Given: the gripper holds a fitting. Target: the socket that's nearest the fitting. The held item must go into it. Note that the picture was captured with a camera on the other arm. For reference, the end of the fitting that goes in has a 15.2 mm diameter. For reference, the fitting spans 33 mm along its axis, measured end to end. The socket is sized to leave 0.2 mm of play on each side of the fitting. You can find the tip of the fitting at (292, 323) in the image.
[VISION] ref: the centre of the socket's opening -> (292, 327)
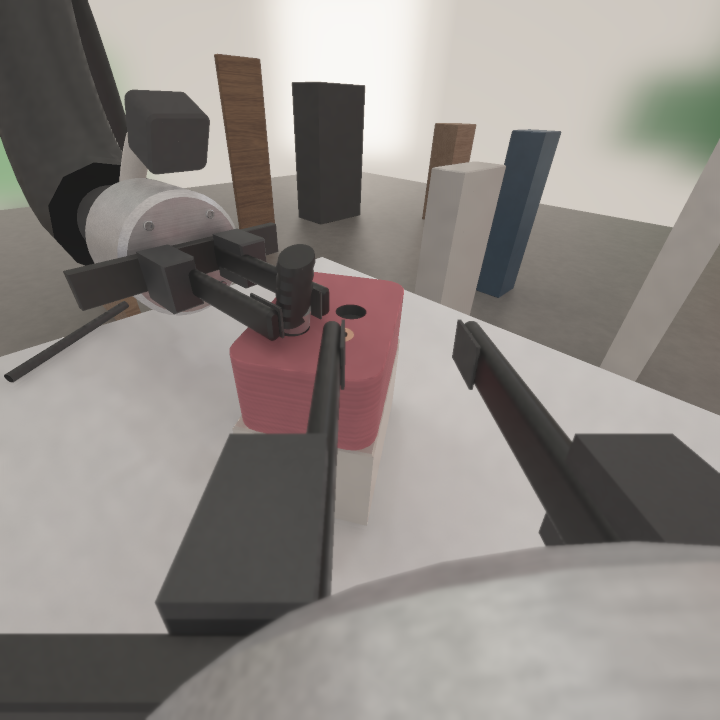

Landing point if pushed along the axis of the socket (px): (293, 330)
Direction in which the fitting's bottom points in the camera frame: [-0.15, 0.75, 0.65]
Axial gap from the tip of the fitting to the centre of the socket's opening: 3 mm
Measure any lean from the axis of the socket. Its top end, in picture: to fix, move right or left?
left
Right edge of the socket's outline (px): (309, 326)
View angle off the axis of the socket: 59°
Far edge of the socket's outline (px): (292, 319)
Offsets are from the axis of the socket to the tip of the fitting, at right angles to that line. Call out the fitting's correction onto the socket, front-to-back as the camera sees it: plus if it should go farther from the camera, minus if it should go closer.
+3 mm
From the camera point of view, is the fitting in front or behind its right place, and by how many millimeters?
In front, 3 mm
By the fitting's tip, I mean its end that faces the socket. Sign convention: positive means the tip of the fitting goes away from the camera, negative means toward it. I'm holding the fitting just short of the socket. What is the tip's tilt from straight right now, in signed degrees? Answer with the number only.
8
